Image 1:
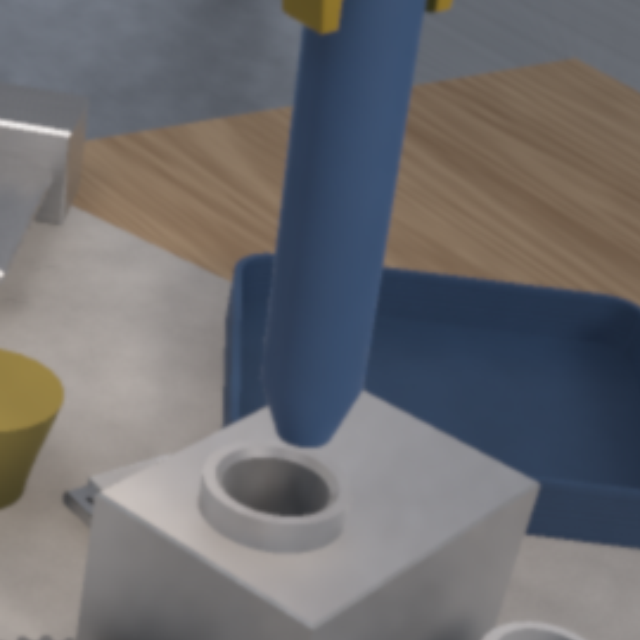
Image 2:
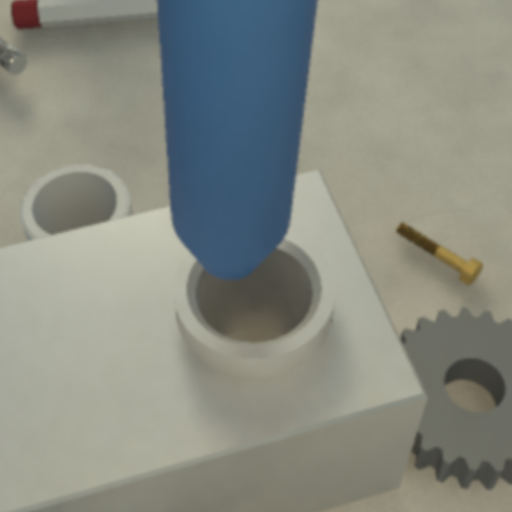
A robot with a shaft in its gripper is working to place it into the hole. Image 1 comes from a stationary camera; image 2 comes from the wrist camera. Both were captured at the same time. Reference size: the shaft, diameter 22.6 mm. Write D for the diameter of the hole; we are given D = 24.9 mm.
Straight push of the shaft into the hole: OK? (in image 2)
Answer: No. Tilt the shaft's upper end 3° left and 2° farther from the camera, pivoting on its tip. Move the shaft 5 mm right. Then guide it straight in.
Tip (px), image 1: (304, 433)
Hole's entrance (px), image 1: (277, 480)
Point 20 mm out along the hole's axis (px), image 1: (293, 405)
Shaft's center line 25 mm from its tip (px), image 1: (318, 334)
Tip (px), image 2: (229, 253)
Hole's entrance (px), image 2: (253, 286)
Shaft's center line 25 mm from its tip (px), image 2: (232, 175)
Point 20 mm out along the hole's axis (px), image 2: (252, 229)
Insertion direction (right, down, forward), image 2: [0.05, 0.61, 0.79]
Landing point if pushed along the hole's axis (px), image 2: (231, 285)
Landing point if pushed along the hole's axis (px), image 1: (294, 477)
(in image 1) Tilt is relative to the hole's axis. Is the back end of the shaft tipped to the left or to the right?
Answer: left
